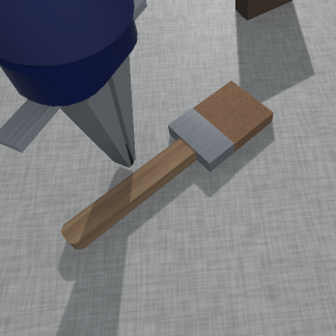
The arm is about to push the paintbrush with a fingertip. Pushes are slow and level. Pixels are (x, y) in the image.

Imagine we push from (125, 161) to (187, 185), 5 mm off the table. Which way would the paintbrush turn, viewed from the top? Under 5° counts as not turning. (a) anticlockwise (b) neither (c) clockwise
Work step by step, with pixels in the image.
In the image, it goes mostly right.
The center of mass is at (189, 148).
The push's line passes below the center of mass.
Pushing right, below the center of mass, turns it counterclockwise.
Answer: a
